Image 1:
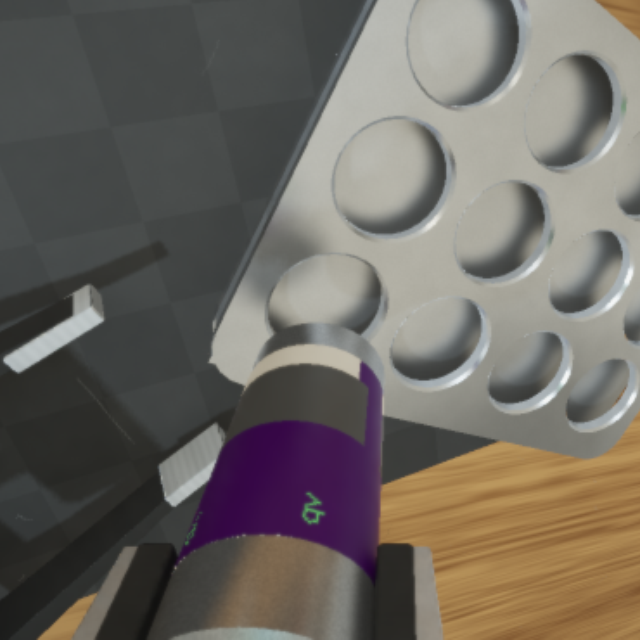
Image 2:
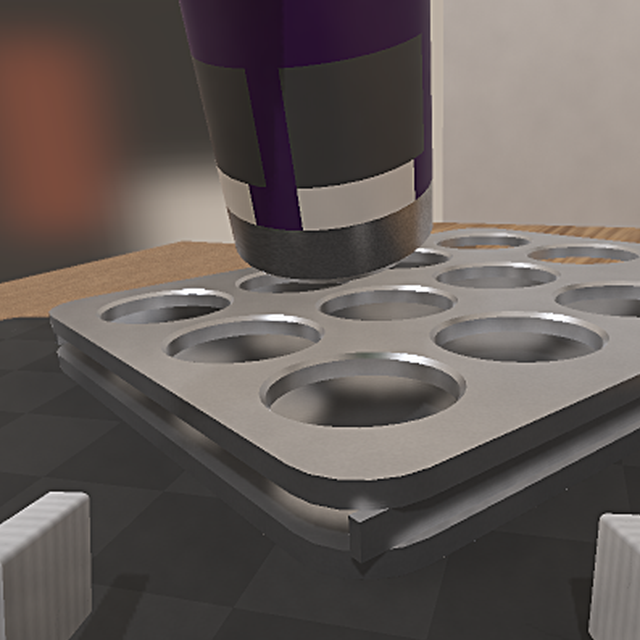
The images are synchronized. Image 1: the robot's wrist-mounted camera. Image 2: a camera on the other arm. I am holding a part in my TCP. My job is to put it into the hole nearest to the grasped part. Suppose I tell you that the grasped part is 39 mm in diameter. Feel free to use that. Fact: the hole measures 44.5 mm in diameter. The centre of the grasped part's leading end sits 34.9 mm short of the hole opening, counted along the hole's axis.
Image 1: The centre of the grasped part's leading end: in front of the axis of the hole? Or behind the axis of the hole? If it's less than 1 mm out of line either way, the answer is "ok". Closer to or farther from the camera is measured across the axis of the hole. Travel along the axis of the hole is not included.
in front
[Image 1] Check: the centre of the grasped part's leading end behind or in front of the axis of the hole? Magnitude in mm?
2.8 mm in front
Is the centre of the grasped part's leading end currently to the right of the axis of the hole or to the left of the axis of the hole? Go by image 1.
left
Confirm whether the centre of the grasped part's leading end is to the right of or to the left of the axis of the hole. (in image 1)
left
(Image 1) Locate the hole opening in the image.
(329, 310)
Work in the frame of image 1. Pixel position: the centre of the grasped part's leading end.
(321, 370)
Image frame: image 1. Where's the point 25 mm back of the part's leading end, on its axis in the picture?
(307, 438)
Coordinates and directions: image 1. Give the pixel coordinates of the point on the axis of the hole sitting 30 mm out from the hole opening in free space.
(347, 356)
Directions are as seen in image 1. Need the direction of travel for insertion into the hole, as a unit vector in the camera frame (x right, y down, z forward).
[-0.32, -0.34, 0.88]
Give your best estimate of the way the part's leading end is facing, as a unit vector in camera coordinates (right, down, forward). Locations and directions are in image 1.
[0.00, -0.43, 0.90]
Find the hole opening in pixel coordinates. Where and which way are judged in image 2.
(361, 384)
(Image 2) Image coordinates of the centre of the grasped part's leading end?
(334, 236)
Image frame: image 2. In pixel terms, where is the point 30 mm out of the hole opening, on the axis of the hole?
(356, 252)
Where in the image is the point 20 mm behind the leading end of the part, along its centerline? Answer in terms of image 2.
(322, 134)
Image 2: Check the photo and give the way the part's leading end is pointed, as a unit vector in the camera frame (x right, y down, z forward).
[0.11, 0.75, 0.66]
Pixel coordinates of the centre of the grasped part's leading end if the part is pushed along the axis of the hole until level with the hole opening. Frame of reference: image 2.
(342, 399)
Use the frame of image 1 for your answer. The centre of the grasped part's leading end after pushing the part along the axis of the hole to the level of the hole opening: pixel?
(304, 312)
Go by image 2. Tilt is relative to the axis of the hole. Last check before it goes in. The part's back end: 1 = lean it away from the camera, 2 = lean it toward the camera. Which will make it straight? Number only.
1
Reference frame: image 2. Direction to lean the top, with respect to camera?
Away from the camera.
